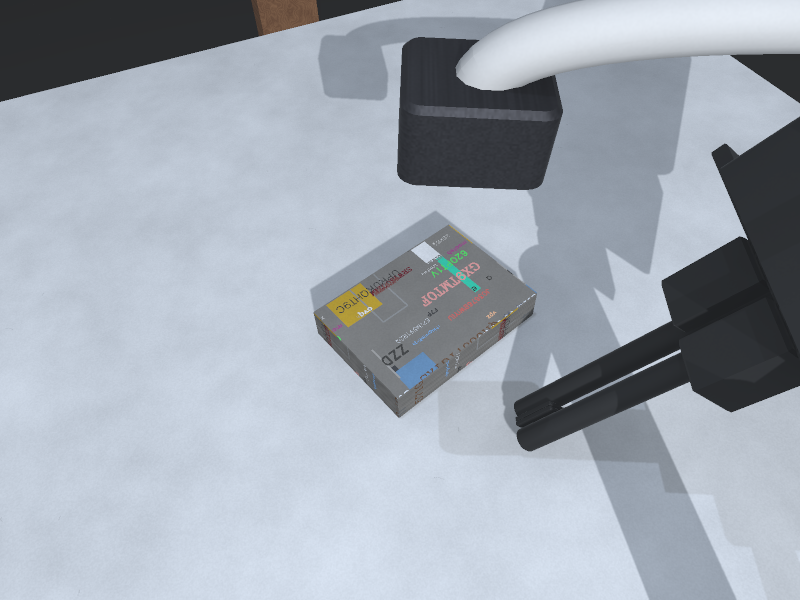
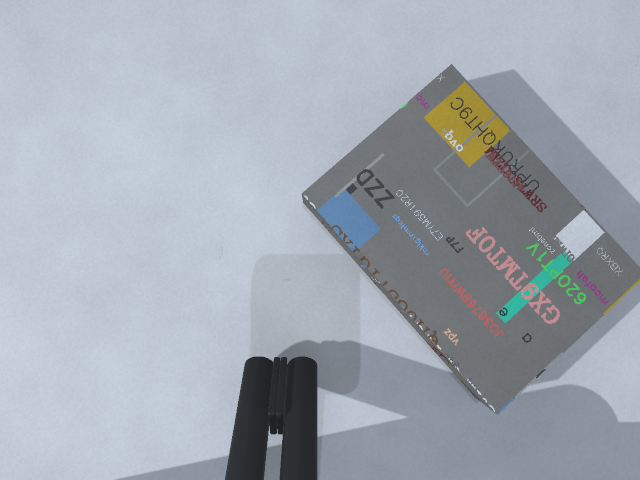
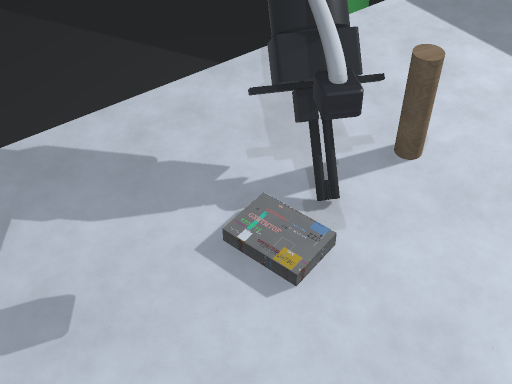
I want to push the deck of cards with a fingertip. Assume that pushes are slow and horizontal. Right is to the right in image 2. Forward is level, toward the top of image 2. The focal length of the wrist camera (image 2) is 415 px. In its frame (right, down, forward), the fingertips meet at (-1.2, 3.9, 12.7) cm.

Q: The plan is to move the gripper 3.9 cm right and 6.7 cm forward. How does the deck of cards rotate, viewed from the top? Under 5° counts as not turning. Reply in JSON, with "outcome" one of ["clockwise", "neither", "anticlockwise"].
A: {"outcome": "clockwise"}
